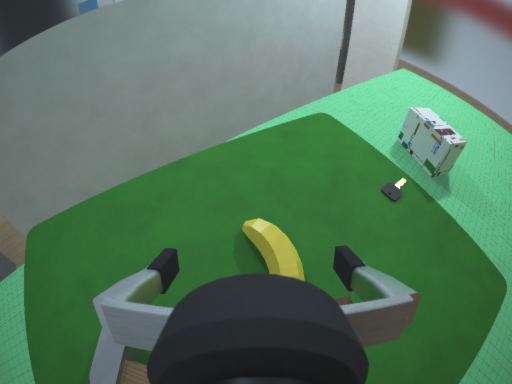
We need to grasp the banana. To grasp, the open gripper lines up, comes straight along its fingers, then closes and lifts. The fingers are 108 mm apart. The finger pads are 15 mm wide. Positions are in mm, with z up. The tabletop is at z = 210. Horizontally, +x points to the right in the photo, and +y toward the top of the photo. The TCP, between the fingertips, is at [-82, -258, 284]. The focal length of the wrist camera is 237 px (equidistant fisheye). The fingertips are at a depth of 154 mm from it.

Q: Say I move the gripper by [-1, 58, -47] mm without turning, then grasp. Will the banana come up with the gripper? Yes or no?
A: No

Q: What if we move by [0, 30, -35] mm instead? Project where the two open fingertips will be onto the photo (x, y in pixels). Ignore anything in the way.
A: [194, 246] and [317, 244]

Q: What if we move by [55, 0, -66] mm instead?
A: [258, 291] and [367, 282]

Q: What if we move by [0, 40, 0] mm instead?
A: [187, 214] and [324, 212]

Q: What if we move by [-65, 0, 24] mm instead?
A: [87, 236] and [237, 243]

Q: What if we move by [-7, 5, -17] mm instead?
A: [176, 263] and [317, 262]

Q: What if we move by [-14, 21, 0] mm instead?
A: [165, 234] and [311, 233]

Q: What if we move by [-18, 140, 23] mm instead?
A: [186, 120] and [292, 118]

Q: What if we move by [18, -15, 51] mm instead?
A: [178, 243] and [395, 236]
